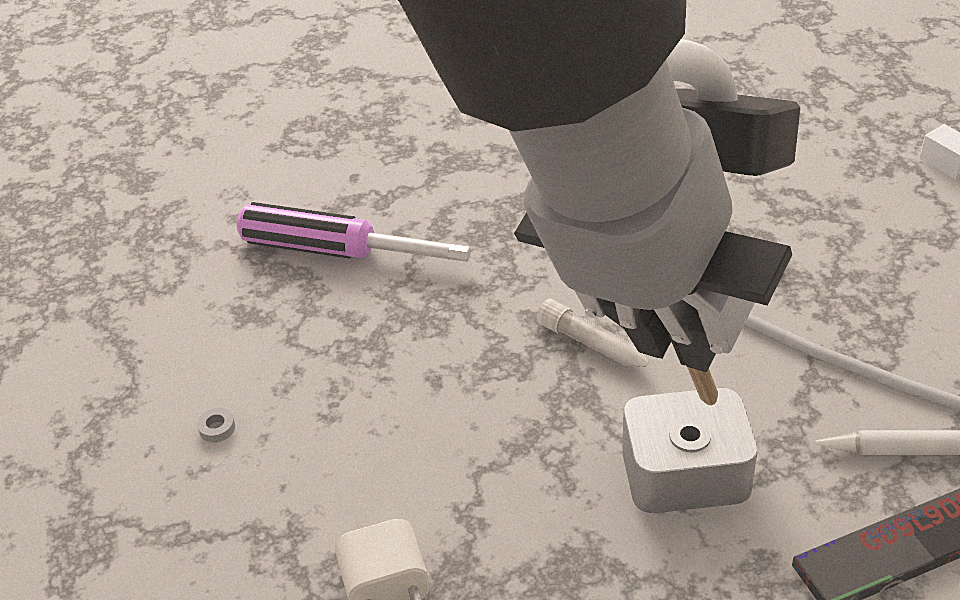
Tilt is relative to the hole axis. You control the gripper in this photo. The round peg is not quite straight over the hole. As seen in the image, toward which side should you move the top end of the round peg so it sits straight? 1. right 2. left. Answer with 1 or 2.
1
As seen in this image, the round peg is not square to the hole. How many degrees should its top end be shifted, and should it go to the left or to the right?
14 degrees, to the right
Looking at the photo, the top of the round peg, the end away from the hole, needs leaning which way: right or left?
right
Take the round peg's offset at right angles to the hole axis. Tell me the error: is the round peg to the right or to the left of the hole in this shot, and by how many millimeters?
To the right, 7.2 millimeters
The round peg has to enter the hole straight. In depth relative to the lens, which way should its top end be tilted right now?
Away from the lens
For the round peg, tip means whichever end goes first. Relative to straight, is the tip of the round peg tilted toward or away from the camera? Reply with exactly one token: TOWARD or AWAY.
AWAY
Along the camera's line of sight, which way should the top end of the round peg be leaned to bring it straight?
Away from the camera
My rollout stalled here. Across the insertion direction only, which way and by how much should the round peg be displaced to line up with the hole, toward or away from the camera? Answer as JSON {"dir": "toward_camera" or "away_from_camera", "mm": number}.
{"dir": "away_from_camera", "mm": 2.5}
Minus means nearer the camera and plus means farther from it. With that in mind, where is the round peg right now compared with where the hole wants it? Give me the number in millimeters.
-2.5 mm
